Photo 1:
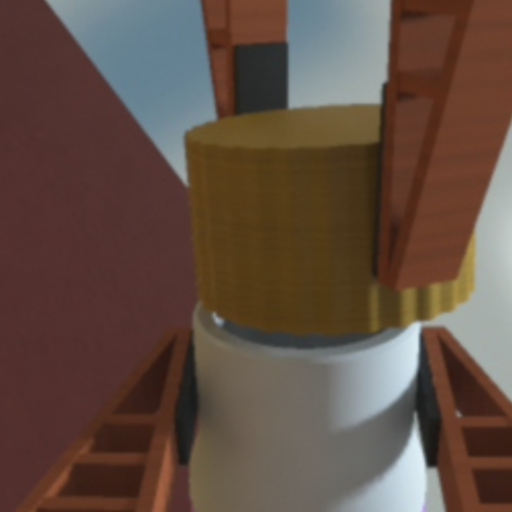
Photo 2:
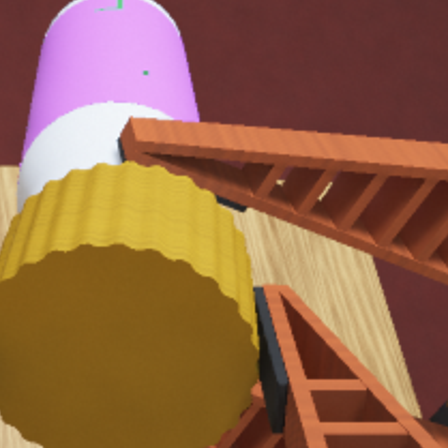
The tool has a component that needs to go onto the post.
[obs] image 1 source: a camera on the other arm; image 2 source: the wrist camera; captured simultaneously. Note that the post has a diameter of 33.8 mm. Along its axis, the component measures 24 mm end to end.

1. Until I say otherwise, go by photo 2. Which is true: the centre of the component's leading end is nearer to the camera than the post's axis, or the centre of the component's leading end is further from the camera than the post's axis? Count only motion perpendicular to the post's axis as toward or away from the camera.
nearer
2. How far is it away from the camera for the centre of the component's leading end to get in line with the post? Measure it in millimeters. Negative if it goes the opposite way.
4
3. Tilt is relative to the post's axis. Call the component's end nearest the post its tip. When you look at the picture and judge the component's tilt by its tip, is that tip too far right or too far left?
The tip is too far right.
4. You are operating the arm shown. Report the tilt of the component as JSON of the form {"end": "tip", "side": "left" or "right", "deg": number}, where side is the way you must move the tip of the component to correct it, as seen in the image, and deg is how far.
{"end": "tip", "side": "left", "deg": 5}
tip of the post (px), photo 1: [304, 307]
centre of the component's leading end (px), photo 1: [332, 285]
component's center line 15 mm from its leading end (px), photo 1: [329, 185]
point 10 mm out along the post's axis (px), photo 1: [304, 245]
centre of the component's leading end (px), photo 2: [123, 273]
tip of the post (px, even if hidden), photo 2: [115, 282]
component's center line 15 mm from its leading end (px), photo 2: [117, 328]
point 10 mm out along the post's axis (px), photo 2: [115, 316]
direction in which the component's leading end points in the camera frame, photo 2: [0.14, -0.52, 0.84]
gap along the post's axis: 3 mm
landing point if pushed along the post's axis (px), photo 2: [123, 261]
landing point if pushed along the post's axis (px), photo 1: [332, 306]
